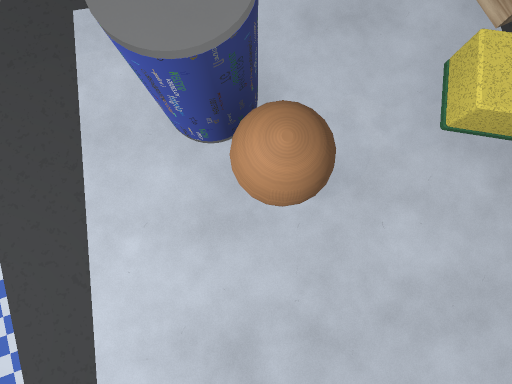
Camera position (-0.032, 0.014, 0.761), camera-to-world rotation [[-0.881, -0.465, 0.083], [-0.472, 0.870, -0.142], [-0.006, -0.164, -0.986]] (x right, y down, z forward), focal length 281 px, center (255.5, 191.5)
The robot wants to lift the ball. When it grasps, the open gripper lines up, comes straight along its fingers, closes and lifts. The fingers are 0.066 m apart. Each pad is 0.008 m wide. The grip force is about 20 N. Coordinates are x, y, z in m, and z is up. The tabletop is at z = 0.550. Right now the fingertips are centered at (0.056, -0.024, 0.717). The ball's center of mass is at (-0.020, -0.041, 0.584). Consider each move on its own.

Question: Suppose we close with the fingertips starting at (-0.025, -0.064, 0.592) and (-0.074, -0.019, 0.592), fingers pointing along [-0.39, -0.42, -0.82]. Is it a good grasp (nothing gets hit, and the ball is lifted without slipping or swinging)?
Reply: No

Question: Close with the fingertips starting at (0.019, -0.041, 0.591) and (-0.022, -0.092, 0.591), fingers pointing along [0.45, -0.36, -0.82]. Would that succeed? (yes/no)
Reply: no
